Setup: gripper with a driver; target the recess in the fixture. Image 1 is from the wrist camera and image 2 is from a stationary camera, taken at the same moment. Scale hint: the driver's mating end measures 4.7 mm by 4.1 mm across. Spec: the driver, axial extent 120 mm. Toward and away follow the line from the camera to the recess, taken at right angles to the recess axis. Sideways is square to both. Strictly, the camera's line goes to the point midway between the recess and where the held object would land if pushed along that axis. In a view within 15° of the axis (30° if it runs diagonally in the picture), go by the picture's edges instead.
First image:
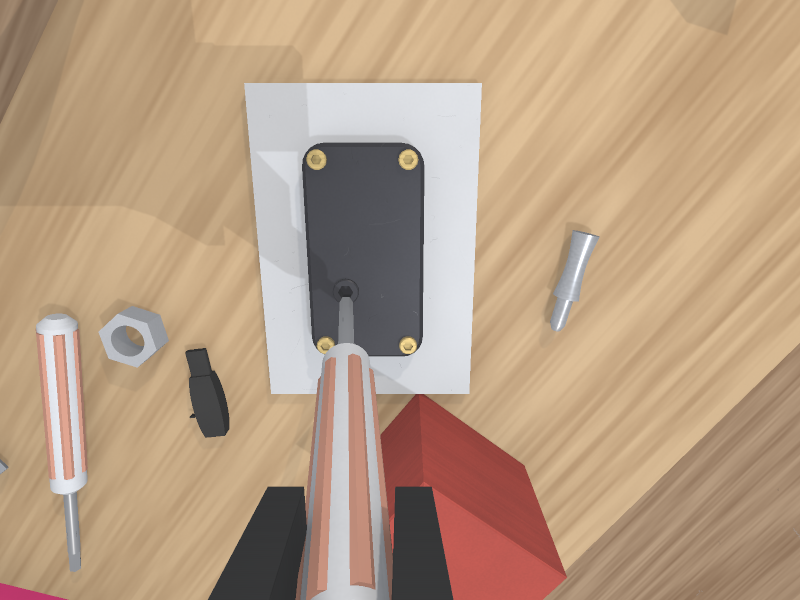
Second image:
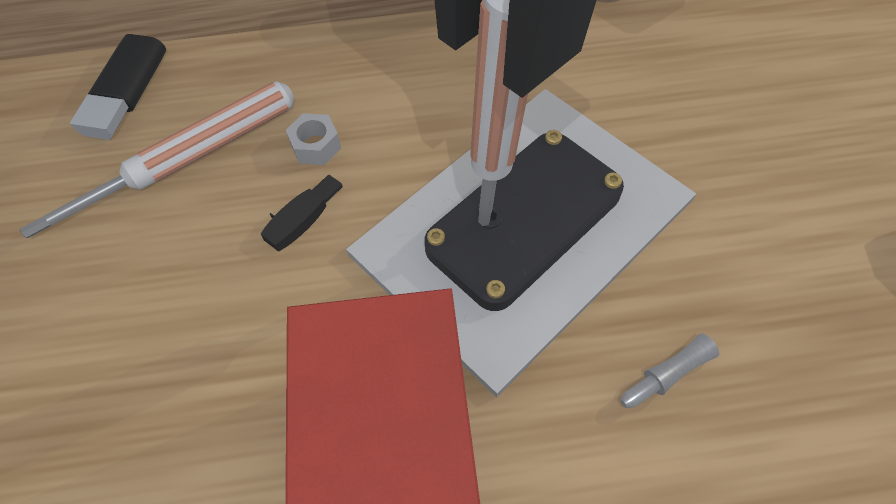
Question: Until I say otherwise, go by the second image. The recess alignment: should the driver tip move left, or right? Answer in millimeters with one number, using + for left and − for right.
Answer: -2.1
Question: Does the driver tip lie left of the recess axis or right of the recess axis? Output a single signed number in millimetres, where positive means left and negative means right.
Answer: 2.1
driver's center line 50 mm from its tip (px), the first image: [346, 373]
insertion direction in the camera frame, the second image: [0.02, 0.49, 0.87]
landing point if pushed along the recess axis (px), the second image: [484, 221]
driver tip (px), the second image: [484, 220]
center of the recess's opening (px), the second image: [490, 215]
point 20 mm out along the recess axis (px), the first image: [338, 309]
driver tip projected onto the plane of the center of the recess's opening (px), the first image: [346, 301]
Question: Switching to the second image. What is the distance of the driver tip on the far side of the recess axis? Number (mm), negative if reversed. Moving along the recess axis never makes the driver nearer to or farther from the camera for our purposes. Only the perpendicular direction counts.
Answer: -2.7
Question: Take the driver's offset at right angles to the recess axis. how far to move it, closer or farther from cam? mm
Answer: farther, 2.7 mm
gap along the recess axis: 0.4 mm
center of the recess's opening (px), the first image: [345, 292]
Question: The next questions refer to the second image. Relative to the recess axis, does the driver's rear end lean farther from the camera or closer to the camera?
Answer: closer
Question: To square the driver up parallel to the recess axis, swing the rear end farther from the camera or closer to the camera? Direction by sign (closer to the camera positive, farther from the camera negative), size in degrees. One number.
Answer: -8
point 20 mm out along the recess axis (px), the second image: [492, 185]
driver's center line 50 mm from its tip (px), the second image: [492, 154]
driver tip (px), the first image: [346, 301]
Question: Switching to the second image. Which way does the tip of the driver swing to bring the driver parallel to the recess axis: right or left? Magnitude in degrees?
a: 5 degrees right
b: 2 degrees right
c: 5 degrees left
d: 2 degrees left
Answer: b
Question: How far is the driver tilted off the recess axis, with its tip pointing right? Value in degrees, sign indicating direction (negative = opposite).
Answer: -2
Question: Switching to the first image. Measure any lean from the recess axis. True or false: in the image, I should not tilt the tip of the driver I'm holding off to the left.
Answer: True
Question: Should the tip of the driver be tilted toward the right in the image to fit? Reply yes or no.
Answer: yes
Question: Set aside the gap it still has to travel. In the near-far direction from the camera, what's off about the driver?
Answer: It's too far from the camera.
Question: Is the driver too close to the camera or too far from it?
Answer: Too far
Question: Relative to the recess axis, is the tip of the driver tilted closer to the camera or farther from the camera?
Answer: closer
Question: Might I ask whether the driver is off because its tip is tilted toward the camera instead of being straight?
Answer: Yes
